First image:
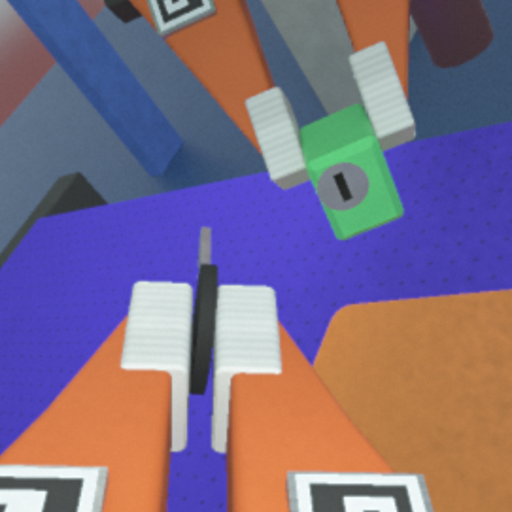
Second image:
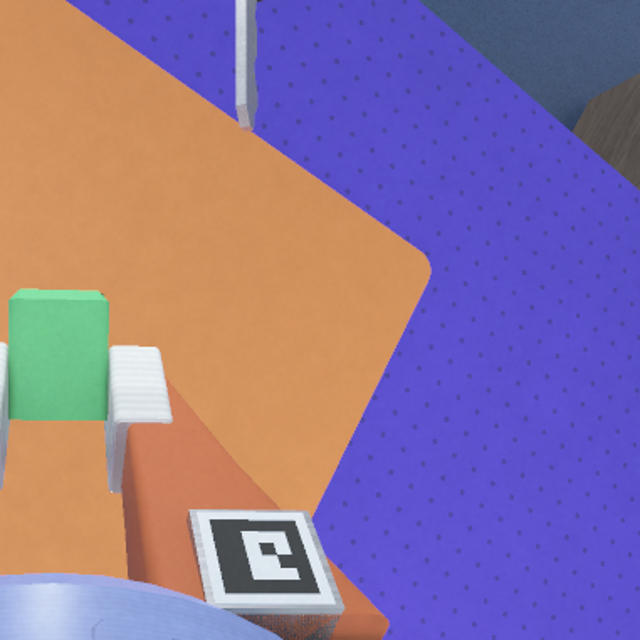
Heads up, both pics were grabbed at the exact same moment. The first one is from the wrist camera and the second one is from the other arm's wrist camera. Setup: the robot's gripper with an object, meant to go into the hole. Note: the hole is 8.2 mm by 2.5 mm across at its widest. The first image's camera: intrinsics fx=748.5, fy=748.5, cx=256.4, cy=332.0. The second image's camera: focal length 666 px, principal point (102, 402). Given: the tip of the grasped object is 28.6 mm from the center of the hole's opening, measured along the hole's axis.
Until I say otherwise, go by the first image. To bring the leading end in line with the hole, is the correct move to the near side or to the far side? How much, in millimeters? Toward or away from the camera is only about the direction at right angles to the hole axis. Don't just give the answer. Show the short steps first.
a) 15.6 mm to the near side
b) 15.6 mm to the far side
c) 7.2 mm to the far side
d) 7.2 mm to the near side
The first image: leading end at (204, 235), hole at (342, 187)
The second image: leading end at (247, 128), hole at (71, 295)
Let g be the gap along the axis, d the offset away from the first image's camera, and s the offset to the right in the first image
s ≈ -34.5 mm
In the first image it looks 0.8 mm out along the axis: 0.45 g + 0.87 d + 0.17 s = 0.8
In the second image it looks 30.5 mm out along the axis: 0.99 g - 0.13 d - 0.03 s = 30.5
Solving: g = 28.8 mm, d = -7.2 mm
Final answer: c
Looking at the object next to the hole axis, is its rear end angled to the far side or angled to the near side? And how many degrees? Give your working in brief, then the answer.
If it were straight, the object would be seen about 29° from end-on
It's seen about 28° from end-on
Its rear end leans 29 - 28 = 1° to the near side, so its leading end points to the far side
Final answer: 1° to the near side
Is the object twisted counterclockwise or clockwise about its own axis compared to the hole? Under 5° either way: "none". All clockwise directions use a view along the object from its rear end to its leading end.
Clockwise
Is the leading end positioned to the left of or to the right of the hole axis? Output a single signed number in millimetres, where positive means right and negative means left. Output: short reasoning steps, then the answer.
Leading end at (204, 235), hole at (342, 187)
Gap along the axis ≈ 28.6 mm
Pushed straight in, it lands at (206, 180)
Its miss has a component of 134.7 px left
Scale that way ≈ 3.9 px/mm
Offset = 134.7 / 3.9 = 34.5 mm
Final answer: -34.5
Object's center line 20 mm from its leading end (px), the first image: (203, 283)
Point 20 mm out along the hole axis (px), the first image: (354, 224)
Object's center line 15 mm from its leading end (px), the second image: (247, 45)
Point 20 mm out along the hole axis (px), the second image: (72, 196)
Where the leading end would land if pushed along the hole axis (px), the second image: (245, 285)
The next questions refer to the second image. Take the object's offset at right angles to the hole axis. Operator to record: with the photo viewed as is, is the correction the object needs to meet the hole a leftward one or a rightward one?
Leftward
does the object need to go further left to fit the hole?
yes
